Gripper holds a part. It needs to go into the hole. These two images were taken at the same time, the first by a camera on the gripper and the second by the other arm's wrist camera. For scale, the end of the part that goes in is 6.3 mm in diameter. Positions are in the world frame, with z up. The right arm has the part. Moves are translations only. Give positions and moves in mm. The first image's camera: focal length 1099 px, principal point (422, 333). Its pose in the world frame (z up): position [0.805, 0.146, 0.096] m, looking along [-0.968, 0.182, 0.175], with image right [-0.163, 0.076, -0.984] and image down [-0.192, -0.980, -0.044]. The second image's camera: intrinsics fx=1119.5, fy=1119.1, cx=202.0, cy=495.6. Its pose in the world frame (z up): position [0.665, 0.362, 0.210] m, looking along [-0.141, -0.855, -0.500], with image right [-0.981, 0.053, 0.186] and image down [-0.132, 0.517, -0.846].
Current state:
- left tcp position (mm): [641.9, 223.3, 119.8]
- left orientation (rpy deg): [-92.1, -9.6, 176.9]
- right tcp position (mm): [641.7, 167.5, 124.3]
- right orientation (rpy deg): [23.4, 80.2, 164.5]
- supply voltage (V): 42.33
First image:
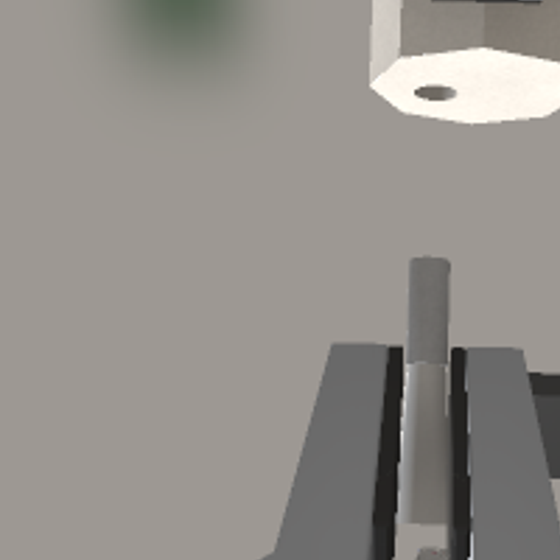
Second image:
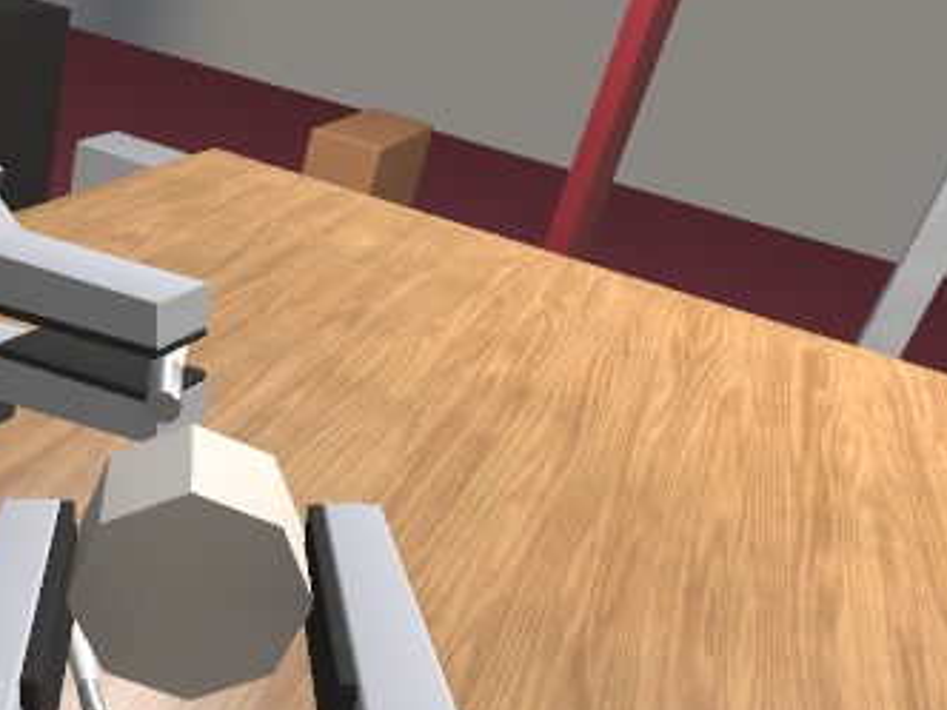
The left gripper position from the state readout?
[641.9, 223.3, 119.8]

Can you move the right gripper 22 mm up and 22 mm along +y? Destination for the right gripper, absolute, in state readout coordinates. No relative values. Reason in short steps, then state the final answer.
Now at [641.7, 167.5, 124.3]
Move by [0.0, 22.0, 22.0]
x: 641.7 + 0.0 = 641.7
y: 167.5 + 22.0 = 189.5
z: 124.3 + 22.0 = 146.3
Answer: [641.7, 189.5, 146.3]

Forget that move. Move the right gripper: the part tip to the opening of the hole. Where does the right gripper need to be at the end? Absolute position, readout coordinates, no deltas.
[636.3, 196.8, 126.4]
